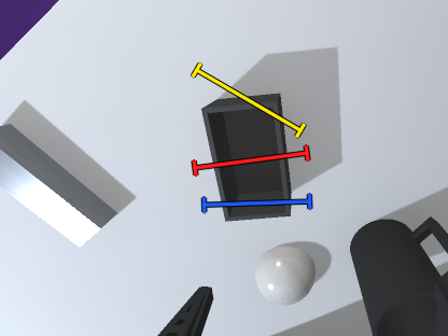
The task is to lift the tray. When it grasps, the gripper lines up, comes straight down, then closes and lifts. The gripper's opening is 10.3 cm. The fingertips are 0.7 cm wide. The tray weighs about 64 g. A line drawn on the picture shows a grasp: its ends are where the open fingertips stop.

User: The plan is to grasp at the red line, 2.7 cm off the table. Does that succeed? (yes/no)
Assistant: yes
